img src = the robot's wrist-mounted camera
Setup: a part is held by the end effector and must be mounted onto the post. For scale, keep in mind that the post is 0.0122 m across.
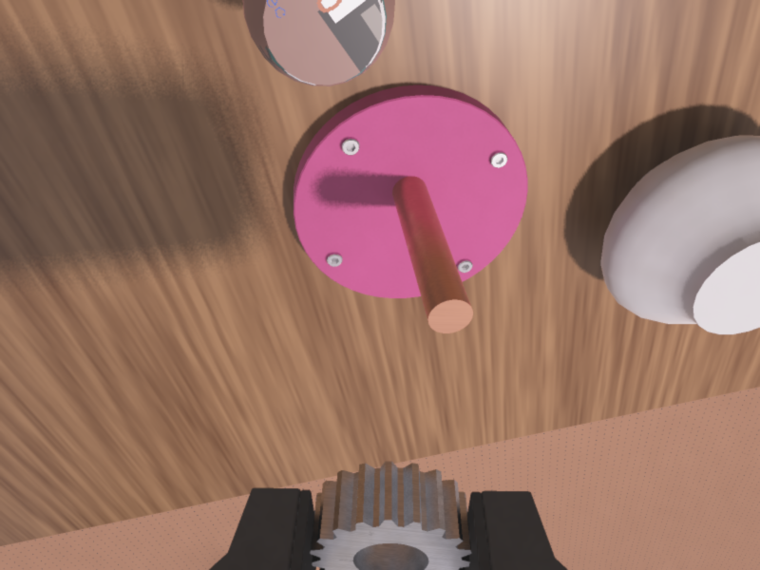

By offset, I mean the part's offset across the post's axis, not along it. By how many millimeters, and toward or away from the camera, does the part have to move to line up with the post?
1.3 mm toward the camera.
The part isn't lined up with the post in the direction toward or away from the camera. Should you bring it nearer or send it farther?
Nearer
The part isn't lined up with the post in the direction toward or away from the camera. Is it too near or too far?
Too far
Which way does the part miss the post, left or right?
left
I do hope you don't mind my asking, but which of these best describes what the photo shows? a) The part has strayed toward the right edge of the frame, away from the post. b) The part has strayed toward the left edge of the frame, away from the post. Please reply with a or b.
b
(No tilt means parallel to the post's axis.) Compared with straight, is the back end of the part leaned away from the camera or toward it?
Toward the camera
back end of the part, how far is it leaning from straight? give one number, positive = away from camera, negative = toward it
-1.9°
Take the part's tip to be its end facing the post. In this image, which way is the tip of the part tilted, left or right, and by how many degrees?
Right, 8.5 degrees
